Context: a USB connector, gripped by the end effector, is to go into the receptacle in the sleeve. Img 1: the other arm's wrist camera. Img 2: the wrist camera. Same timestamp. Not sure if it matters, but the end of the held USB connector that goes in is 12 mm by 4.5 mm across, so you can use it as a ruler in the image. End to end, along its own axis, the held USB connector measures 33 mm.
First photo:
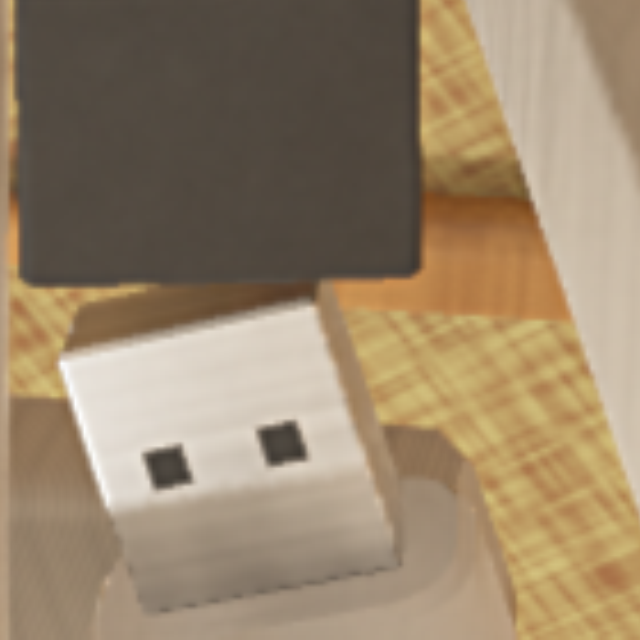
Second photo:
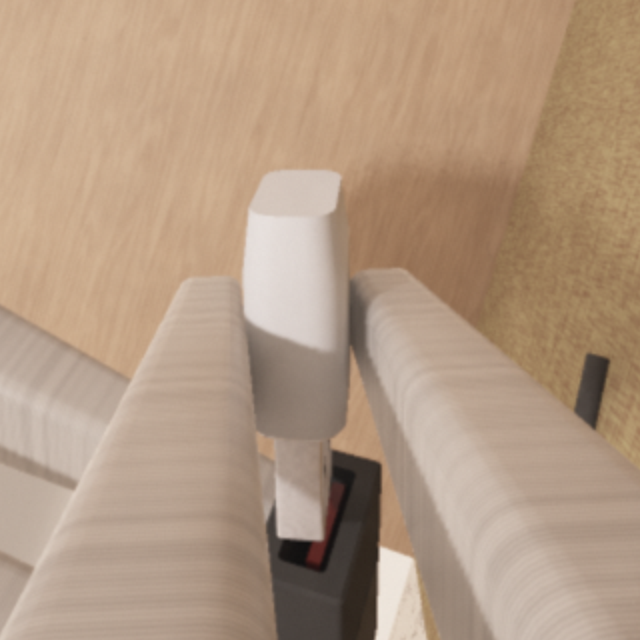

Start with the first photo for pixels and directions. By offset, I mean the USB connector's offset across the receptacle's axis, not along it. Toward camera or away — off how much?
1.0 mm toward the camera.
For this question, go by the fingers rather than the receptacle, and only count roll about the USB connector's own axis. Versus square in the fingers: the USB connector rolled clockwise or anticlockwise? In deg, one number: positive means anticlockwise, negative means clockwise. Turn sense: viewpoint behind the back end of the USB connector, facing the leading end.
-11.0
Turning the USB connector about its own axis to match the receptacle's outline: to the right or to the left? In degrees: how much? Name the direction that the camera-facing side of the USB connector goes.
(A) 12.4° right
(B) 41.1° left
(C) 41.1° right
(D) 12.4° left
A
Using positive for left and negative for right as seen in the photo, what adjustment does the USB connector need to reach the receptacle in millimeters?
-1.0 mm
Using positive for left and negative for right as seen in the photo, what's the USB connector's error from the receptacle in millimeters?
+1.0 mm
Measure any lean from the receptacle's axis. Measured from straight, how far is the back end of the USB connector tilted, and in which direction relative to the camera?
4.3°, toward the camera
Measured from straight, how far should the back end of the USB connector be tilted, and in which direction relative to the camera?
4.3°, away from the camera
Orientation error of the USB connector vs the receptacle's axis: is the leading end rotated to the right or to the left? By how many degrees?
Left, 17.8°
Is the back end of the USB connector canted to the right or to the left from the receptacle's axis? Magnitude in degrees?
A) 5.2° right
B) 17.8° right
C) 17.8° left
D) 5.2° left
B
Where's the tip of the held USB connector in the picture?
[189, 301]
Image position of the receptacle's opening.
[212, 227]
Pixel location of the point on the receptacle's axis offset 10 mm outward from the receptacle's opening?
[215, 441]
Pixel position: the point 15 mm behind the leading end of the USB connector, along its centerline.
[298, 627]
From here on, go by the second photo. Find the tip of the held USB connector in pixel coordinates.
[305, 502]
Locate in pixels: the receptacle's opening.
[318, 513]
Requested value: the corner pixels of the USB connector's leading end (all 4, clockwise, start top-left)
[290, 466], [331, 469], [324, 542], [277, 539]
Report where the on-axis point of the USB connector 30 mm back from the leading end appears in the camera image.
[298, 222]
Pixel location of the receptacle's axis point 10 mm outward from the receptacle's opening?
[316, 448]
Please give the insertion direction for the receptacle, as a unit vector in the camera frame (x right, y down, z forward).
[0.07, 0.87, 0.50]
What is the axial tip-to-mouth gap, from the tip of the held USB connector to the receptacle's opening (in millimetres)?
2.9 mm
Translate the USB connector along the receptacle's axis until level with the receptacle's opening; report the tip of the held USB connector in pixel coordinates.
[306, 520]
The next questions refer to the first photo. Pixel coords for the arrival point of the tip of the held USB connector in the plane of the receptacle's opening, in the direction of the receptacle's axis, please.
[188, 239]
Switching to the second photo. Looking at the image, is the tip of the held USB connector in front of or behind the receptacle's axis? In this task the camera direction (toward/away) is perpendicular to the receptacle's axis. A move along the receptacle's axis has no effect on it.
In front
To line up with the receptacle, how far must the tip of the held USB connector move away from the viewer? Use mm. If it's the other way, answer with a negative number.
0.8
